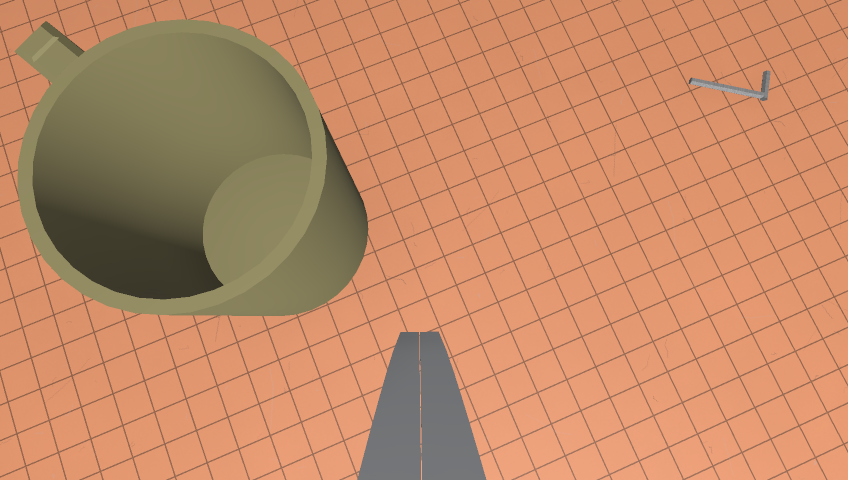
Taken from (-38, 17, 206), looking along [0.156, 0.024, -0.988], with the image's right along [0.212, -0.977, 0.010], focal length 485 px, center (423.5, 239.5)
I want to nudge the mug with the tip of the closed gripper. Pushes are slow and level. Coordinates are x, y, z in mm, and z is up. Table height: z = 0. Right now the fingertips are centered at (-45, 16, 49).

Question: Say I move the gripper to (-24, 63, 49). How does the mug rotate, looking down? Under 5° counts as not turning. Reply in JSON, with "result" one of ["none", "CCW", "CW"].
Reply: {"result": "none"}

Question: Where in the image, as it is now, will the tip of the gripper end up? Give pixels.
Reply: (292, 244)

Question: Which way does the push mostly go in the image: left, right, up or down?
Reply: left

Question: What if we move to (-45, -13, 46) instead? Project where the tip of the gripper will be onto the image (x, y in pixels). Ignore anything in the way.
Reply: (506, 358)

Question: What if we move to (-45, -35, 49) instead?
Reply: (577, 374)
